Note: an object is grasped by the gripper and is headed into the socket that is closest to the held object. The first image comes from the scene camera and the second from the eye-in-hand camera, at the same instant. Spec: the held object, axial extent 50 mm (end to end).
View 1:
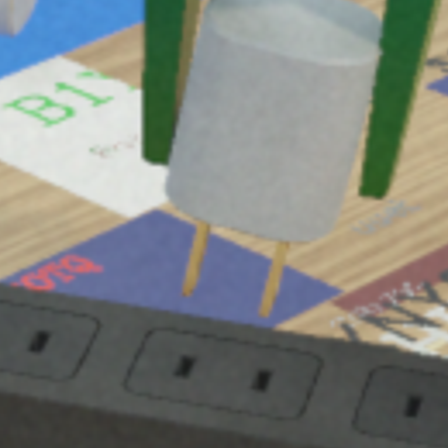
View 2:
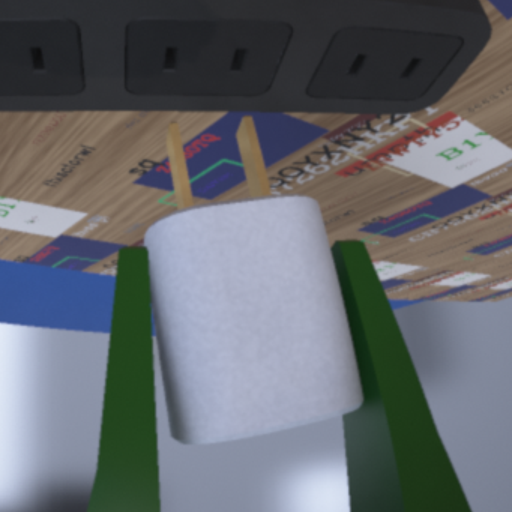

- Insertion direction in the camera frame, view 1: [-0.01, 0.84, 0.55]

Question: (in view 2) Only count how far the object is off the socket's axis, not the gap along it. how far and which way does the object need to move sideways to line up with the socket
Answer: 0.6 mm right

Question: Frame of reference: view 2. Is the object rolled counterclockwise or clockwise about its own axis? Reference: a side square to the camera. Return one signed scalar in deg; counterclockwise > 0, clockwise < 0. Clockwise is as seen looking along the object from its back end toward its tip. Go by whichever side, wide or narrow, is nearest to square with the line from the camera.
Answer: -14
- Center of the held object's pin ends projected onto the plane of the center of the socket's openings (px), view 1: (219, 374)
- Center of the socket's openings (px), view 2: (204, 60)
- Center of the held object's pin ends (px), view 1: (227, 298)
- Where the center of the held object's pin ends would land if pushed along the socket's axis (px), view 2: (201, 62)
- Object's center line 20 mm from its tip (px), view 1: (254, 189)

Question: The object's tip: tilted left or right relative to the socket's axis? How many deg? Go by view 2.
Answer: 6° left

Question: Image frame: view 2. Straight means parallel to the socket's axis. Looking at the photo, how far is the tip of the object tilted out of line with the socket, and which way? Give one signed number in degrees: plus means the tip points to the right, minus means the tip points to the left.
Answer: -6°
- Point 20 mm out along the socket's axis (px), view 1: (235, 263)
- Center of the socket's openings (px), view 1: (223, 373)
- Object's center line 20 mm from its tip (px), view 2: (231, 237)
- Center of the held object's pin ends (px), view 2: (207, 127)
